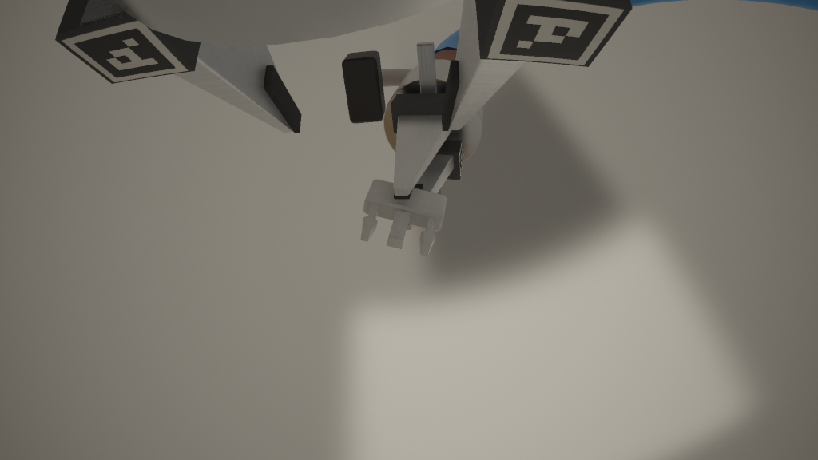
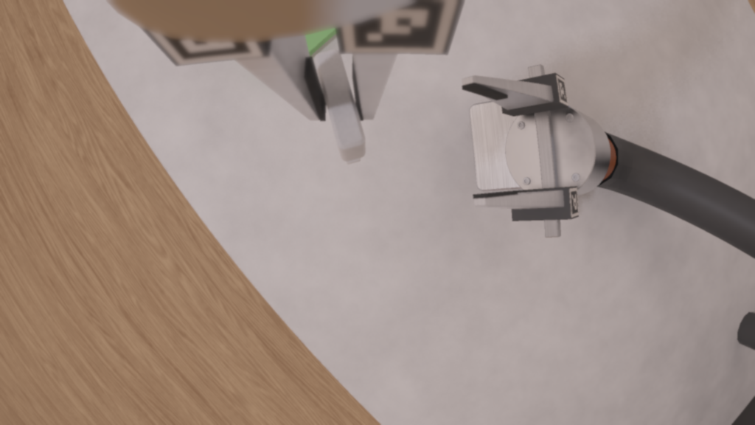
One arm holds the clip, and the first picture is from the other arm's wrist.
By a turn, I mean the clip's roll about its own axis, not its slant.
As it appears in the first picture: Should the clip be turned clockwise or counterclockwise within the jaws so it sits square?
Counterclockwise

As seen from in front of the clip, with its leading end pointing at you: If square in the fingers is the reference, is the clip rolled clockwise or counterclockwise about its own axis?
Clockwise

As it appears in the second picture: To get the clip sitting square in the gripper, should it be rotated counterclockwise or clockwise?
Clockwise
